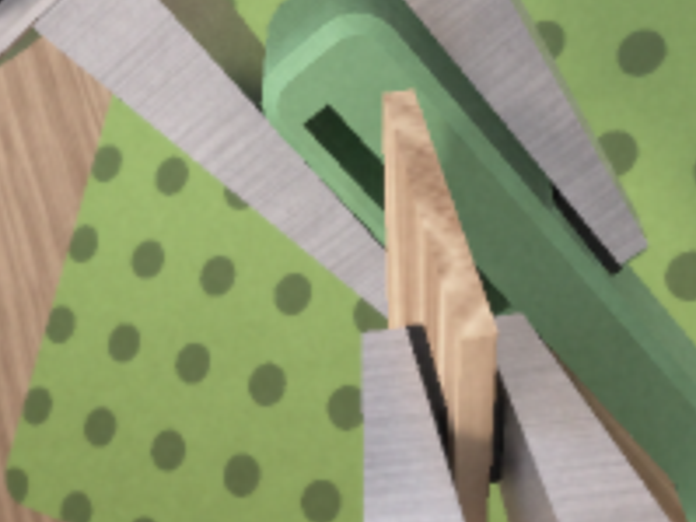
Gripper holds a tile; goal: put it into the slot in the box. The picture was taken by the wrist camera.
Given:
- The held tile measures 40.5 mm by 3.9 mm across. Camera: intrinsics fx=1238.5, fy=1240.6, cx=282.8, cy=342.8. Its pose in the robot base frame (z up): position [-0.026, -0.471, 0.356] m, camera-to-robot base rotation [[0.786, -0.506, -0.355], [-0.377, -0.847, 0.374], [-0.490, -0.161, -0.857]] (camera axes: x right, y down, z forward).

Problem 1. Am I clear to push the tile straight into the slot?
No. Swing the tile's back end 5.3° left and 8.9° closer to the camera, pivoting on its leading end. Roll it 36.8° counterclockwise, as seen from its back end. Shift the tile 1.7 mm right and 3.1 mm farther from the camera. Then push it straight in.
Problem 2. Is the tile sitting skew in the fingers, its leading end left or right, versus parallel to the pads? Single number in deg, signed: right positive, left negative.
0.0
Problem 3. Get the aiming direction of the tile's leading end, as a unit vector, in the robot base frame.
[-0.01, 0.87, -0.48]
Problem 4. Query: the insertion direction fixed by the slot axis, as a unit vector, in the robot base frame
[0.00, 0.77, -0.63]
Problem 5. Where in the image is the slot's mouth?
[411, 218]
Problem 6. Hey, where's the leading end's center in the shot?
[399, 223]
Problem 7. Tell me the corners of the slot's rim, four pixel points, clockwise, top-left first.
[302, 124], [328, 103], [512, 305], [486, 322]
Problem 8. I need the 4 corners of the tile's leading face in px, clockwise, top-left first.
[382, 92], [413, 88], [414, 335], [388, 338]
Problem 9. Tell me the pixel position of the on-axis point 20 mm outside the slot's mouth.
[422, 293]
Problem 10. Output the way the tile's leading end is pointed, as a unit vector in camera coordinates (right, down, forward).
[-0.10, -0.66, 0.75]
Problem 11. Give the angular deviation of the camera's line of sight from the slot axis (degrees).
28.2°
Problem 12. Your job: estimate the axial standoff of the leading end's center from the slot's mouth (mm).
6.7 mm
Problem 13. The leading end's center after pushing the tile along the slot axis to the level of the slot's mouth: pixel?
[396, 200]
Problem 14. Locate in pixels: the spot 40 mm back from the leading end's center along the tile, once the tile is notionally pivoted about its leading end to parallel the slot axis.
[421, 401]
